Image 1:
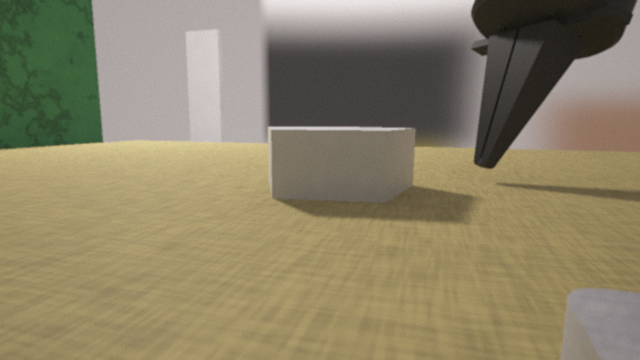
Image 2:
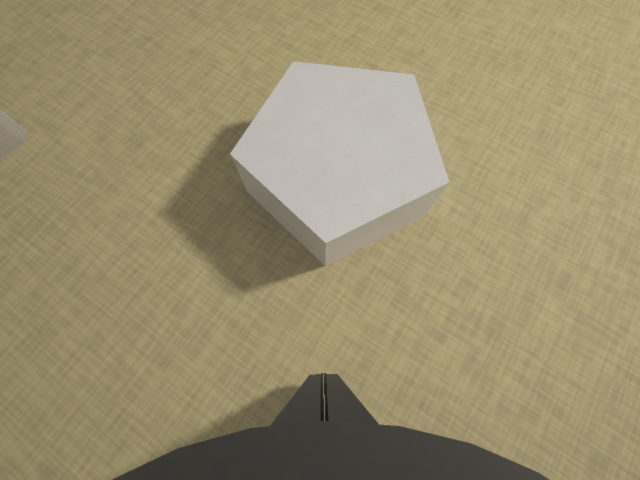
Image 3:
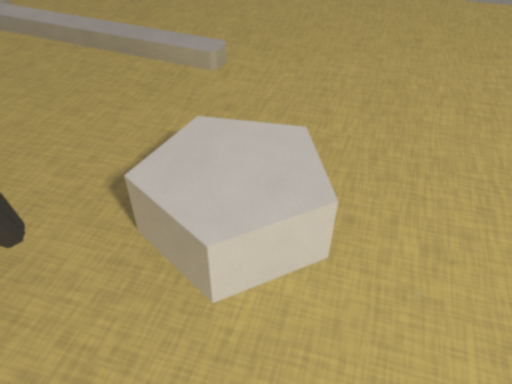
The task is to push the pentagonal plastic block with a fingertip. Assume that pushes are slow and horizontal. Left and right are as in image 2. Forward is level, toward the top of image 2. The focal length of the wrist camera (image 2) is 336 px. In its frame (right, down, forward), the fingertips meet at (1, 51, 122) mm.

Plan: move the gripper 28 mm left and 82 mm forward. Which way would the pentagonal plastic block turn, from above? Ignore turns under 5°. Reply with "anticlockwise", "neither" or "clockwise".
clockwise

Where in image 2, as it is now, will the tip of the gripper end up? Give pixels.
(261, 181)
